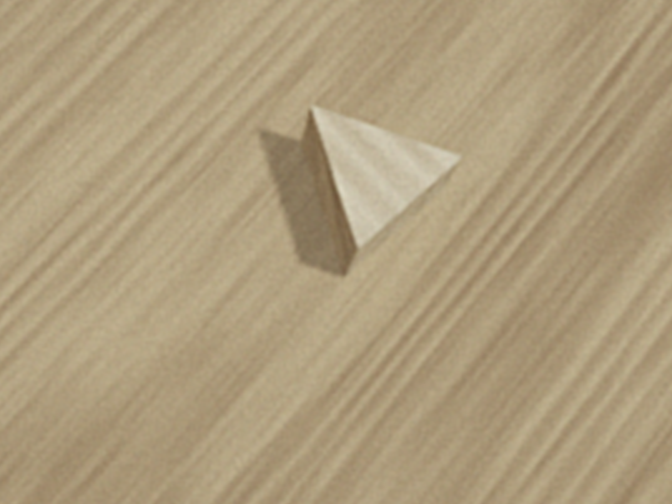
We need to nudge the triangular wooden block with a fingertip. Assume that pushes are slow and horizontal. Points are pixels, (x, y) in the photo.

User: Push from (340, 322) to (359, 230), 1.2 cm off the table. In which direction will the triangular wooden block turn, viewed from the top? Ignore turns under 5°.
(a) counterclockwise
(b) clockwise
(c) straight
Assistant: c
